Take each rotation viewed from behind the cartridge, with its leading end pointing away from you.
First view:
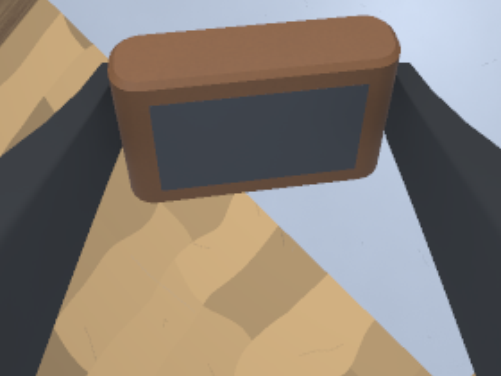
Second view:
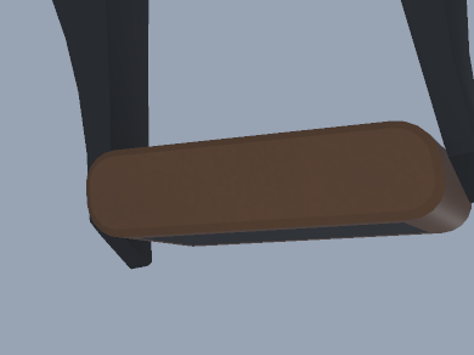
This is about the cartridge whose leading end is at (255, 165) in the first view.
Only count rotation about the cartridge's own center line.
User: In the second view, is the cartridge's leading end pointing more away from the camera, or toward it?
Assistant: Toward
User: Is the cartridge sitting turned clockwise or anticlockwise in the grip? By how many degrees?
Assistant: Anticlockwise, 7.6°
